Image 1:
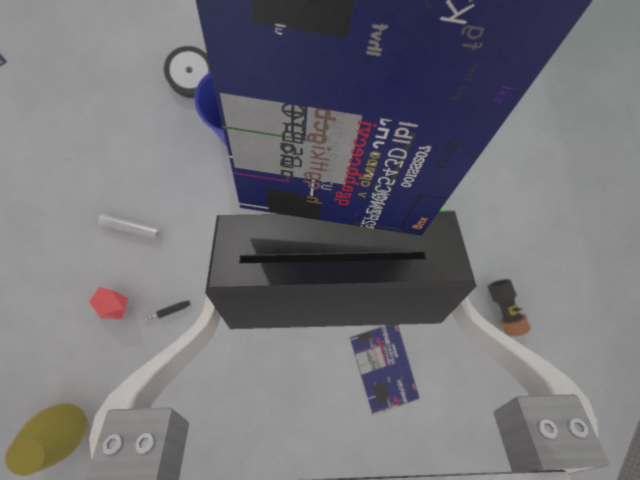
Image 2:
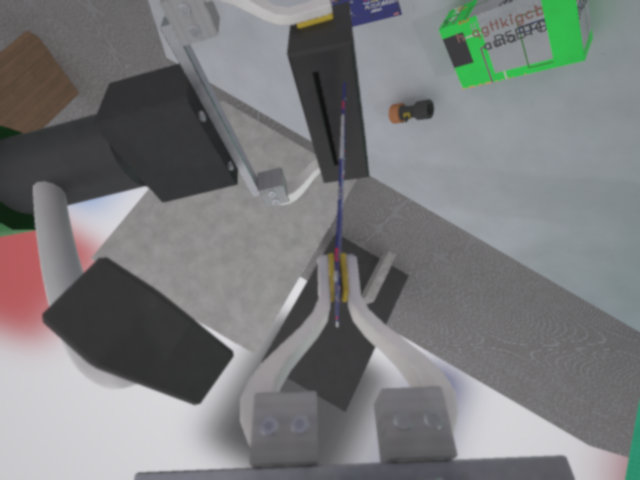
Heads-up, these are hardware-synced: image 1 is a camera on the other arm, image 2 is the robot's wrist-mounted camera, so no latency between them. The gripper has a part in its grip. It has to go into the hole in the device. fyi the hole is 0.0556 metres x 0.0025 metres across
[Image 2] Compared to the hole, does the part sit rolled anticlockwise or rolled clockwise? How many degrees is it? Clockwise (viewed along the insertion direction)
Clockwise, 8.8°

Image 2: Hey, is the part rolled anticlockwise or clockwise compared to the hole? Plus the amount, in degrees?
Clockwise, 8.8°

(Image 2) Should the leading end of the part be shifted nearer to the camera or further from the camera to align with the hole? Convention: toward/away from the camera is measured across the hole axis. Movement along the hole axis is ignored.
Further

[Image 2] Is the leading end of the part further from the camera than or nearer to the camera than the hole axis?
Nearer

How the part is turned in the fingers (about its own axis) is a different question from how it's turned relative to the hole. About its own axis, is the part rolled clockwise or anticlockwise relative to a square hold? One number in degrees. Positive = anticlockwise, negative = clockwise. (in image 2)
3.2

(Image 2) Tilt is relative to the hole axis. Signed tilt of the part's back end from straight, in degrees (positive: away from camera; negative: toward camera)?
+4.8°
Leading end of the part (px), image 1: [331, 221]
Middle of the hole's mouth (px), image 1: [333, 257]
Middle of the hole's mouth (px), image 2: [327, 125]
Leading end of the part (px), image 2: [343, 131]
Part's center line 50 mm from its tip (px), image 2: [340, 221]
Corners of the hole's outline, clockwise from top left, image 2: [312, 72], [318, 71], [338, 165], [334, 166]
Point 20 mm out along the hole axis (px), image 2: [327, 153]
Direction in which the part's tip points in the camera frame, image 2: [0.06, -0.87, 0.48]
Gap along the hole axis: 7.4 mm
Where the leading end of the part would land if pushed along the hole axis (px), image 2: [343, 121]
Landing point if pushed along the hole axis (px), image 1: [330, 234]
